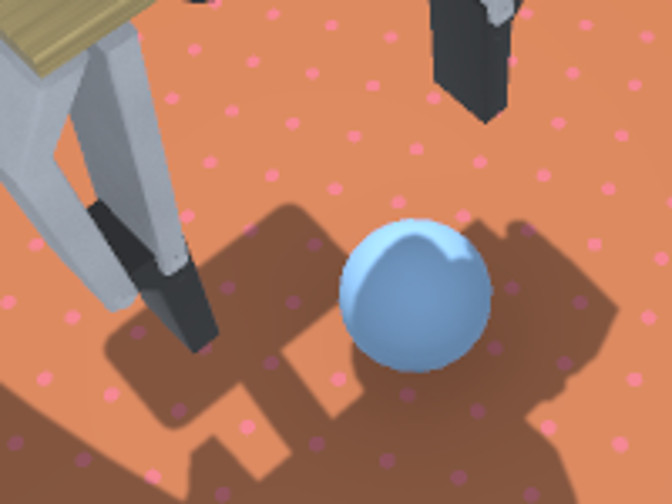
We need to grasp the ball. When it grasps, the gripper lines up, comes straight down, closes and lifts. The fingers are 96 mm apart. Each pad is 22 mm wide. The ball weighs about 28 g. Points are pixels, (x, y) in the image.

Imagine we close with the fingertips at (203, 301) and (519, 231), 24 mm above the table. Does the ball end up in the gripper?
Yes
